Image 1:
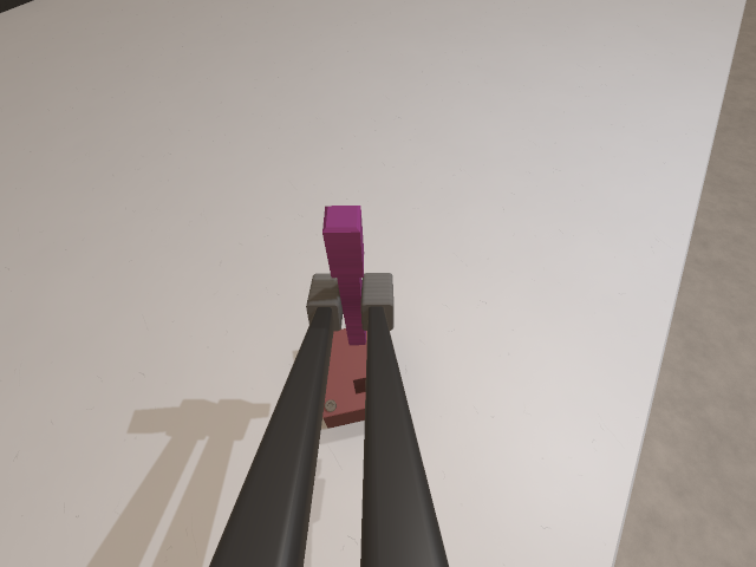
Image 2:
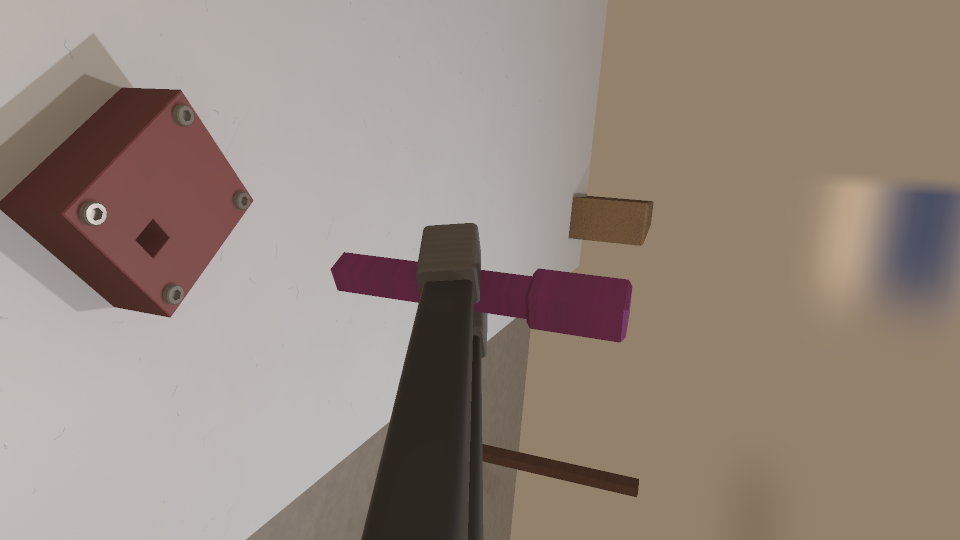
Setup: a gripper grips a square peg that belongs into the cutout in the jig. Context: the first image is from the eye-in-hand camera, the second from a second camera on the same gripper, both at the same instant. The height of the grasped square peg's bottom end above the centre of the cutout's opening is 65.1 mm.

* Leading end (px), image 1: (357, 337)
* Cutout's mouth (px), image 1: (361, 385)
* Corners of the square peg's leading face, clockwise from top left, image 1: (349, 330), (366, 330), (365, 345), (348, 345)
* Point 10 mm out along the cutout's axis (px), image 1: (360, 379)
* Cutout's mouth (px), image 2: (153, 238)
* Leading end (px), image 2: (340, 271)
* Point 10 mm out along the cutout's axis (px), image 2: (179, 242)
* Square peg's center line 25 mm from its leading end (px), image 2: (425, 283)
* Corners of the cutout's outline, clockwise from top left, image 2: (153, 218), (169, 237), (153, 258), (135, 239)
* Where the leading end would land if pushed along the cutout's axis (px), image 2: (153, 245)
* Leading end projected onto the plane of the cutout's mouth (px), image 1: (364, 387)
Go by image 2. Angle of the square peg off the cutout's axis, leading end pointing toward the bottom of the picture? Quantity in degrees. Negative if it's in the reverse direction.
0
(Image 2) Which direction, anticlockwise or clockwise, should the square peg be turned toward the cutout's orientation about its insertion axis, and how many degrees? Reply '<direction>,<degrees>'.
anticlockwise,13
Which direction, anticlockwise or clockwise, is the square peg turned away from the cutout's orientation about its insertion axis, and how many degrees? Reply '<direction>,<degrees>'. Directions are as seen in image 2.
clockwise,13
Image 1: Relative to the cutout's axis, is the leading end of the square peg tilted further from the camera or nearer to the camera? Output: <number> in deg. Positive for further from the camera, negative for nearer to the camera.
0
